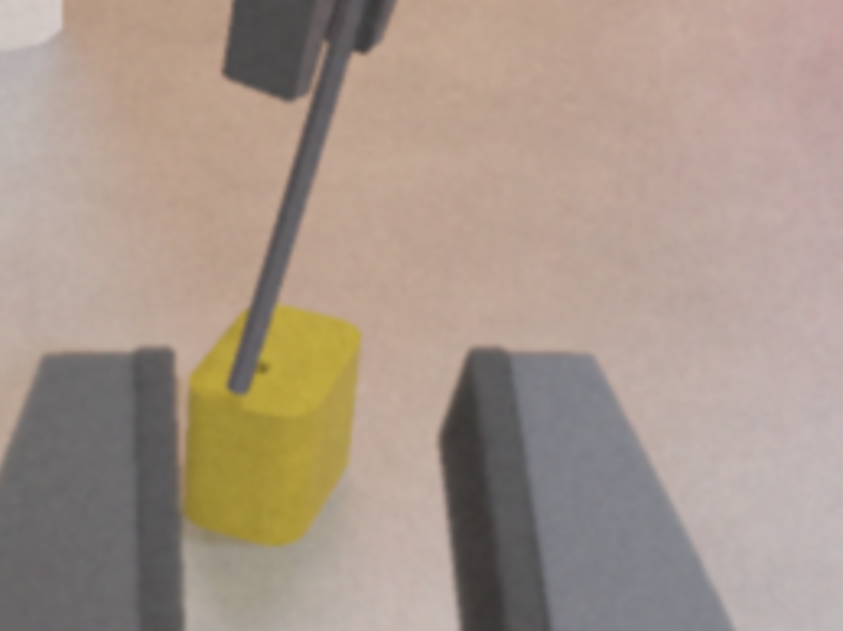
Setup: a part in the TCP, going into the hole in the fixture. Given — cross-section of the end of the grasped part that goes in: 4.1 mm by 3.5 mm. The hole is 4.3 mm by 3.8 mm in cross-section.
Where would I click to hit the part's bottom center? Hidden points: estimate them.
x=237, y=390
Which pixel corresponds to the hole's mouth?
x=255, y=366
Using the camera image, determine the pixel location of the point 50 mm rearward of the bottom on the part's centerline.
x=325, y=98
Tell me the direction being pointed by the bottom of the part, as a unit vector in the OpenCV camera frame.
[-0.22, 0.86, 0.45]
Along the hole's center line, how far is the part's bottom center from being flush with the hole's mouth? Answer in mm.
2.3 mm
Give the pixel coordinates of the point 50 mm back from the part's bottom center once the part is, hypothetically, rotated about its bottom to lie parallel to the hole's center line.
x=254, y=97
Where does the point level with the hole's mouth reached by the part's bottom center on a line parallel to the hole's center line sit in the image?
x=236, y=402
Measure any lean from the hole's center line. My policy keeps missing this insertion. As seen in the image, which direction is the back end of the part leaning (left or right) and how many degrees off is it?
Right, 12.0 degrees
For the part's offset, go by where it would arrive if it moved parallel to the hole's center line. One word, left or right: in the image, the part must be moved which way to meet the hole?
right
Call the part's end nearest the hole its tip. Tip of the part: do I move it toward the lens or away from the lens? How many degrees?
Away from the lens, 4.8°
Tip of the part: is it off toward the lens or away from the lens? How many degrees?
Toward the lens, 4.8°
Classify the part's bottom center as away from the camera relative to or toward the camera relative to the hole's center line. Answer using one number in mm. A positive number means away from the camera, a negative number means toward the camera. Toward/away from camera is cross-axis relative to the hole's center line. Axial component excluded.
-11.1
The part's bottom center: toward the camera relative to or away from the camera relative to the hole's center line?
Toward
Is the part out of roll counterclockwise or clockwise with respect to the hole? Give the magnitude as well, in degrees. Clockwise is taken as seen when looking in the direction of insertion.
Can't tell exactly from this view: somewhere between 25.0 degrees clockwise and 34.0 degrees counterclockwise. I'd look again from closer, or from another side.
